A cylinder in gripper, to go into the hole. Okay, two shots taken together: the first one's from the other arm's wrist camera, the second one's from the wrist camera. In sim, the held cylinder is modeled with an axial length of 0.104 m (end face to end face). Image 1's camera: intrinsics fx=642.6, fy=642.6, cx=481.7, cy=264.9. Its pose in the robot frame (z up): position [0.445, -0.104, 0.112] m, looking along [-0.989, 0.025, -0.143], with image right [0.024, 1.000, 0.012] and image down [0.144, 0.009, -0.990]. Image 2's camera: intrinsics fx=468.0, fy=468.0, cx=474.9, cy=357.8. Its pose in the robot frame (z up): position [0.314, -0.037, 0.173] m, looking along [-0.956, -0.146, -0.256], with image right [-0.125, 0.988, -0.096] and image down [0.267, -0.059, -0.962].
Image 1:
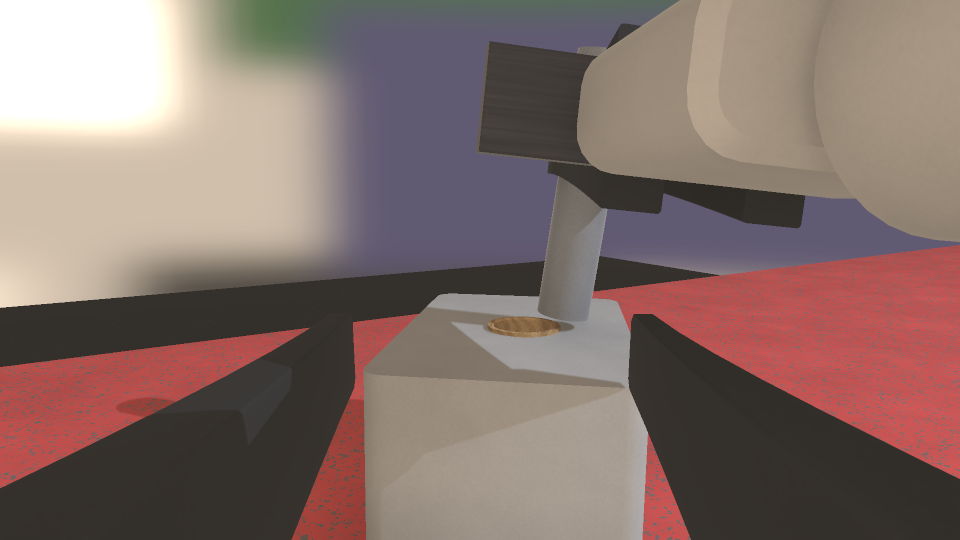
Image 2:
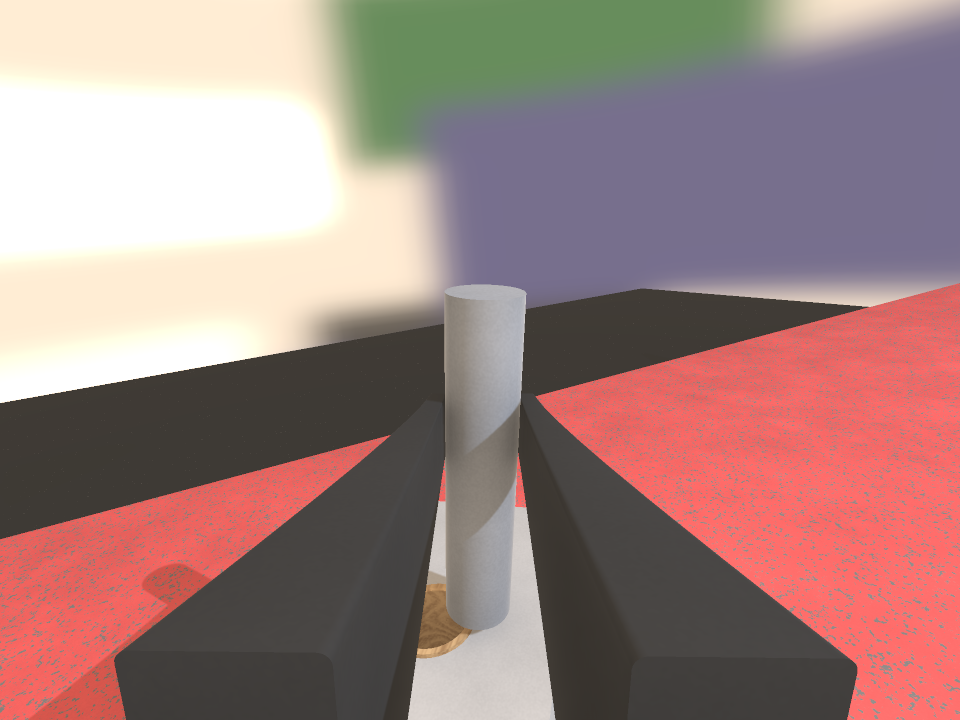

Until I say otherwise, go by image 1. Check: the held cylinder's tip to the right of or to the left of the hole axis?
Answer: right
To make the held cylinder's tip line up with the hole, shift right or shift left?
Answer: left
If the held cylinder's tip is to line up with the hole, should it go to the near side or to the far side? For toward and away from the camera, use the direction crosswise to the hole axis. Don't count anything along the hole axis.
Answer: near side
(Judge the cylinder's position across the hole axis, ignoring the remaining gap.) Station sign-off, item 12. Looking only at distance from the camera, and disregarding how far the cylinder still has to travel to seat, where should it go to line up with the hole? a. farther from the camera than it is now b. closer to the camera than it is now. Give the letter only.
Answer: b
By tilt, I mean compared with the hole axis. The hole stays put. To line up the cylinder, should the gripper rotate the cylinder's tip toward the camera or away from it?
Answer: Rotate the tip 2° toward the camera.
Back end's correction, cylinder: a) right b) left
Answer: b
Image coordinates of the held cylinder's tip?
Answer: x=562, y=313
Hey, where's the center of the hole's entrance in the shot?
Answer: x=523, y=324
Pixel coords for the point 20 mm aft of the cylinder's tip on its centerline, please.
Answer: x=570, y=266
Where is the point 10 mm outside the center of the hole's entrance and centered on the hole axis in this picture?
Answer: x=524, y=300
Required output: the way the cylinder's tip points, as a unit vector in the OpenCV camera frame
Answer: [-0.13, 0.97, 0.19]
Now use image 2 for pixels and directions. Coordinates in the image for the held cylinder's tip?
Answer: x=477, y=602
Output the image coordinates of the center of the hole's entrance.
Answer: x=431, y=615
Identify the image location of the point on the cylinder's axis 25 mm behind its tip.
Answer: x=479, y=540
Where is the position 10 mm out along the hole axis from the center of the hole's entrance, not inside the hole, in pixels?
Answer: x=427, y=590
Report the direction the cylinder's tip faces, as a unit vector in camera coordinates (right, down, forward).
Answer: [-0.02, 0.95, 0.33]
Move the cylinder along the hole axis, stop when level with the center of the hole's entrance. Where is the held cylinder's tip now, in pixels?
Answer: x=479, y=612
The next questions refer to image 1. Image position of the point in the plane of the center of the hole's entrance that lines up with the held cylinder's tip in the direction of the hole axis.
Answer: x=562, y=323
